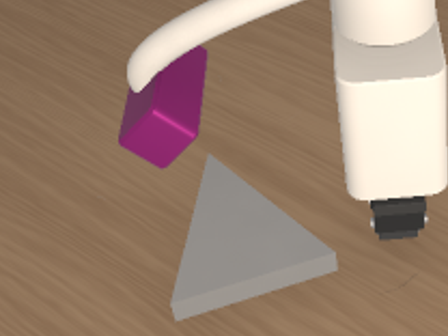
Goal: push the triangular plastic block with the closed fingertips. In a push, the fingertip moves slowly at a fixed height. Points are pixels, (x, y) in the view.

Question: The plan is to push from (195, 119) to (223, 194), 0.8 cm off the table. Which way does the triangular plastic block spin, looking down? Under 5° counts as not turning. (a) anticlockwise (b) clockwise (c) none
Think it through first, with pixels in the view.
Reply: In the view, it goes mostly down.
The center of mass is at (239, 241).
The push's line passes through the center of mass.
Pushing down, through the center of mass, slides it with almost no turn.
Answer: c
